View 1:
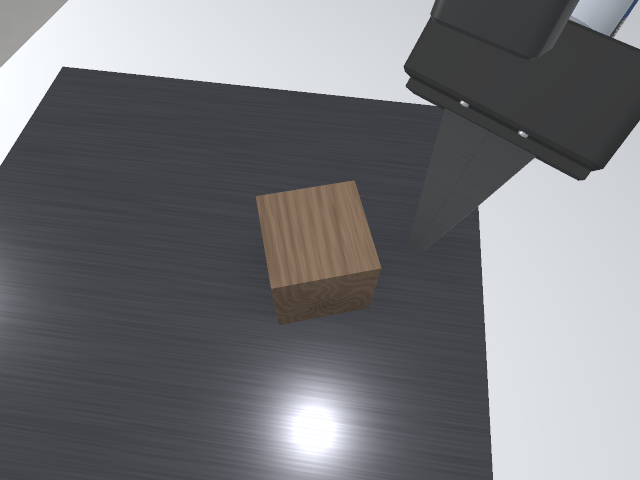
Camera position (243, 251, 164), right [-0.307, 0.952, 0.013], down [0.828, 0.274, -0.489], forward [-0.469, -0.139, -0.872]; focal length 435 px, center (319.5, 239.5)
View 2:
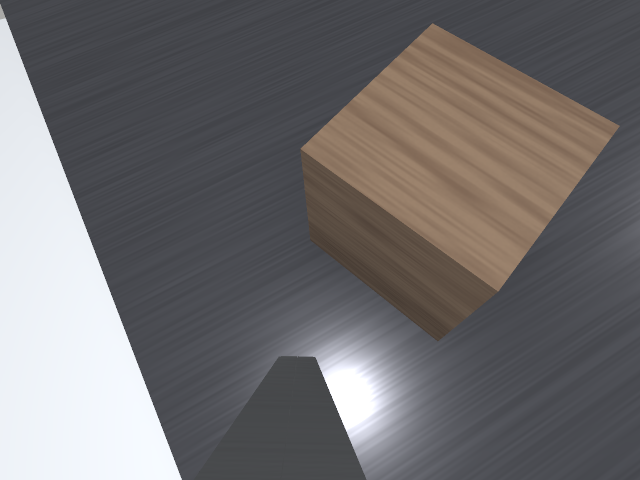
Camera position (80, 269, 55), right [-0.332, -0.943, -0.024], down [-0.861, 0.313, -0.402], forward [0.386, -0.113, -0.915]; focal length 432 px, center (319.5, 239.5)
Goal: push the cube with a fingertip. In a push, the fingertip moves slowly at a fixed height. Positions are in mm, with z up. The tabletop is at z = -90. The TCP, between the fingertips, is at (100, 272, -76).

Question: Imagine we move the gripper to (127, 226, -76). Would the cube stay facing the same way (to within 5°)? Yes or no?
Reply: Yes
